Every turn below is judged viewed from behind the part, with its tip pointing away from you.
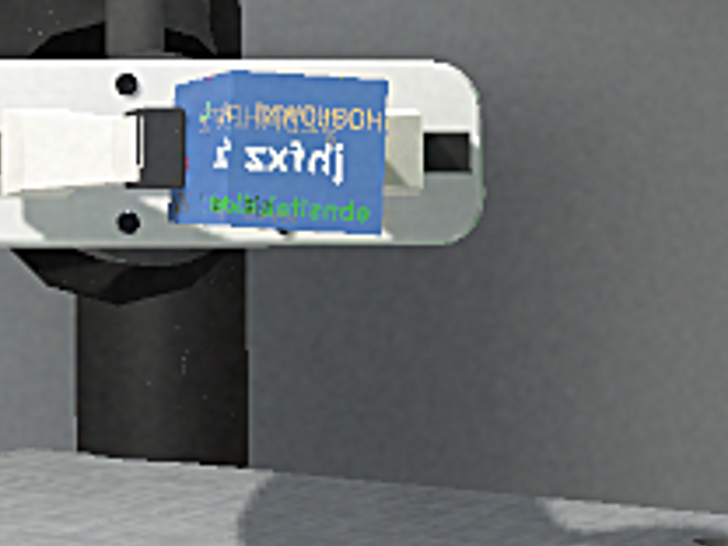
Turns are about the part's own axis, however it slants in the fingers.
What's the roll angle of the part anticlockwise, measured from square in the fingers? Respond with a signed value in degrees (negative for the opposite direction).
4
